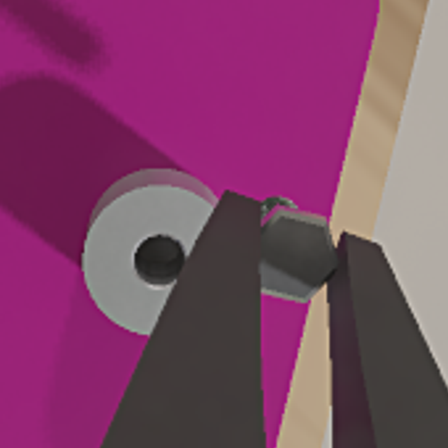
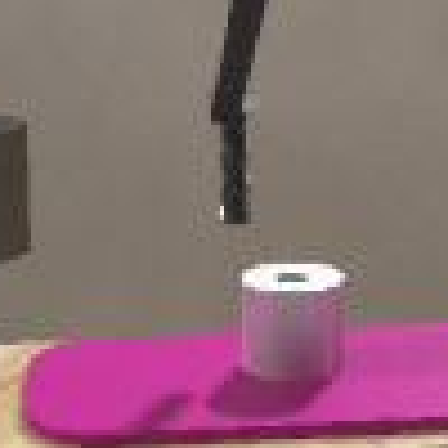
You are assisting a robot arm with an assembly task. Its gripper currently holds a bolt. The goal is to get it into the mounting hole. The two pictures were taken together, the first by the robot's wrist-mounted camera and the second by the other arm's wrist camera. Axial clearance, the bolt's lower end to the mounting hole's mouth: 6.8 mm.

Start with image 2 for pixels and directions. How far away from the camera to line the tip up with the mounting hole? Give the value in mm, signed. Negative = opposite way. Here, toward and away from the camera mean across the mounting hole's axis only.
-9.5

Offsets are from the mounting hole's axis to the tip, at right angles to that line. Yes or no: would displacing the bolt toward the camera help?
Yes
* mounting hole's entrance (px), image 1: [159, 261]
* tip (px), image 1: [276, 219]
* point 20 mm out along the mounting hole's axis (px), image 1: [161, 298]
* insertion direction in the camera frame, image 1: [-0.07, -0.09, 0.99]
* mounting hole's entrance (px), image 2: [292, 277]
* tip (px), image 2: [235, 221]
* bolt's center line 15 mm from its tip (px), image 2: [233, 132]
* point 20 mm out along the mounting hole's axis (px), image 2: [290, 154]
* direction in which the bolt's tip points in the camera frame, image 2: [0.02, 0.98, 0.17]
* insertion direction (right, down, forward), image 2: [0.02, 0.99, 0.17]
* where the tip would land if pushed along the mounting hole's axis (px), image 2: [235, 262]
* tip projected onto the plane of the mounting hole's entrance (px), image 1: [271, 209]

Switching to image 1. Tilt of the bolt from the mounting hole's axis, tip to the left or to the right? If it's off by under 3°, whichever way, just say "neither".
neither

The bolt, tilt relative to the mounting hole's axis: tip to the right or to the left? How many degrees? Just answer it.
0°
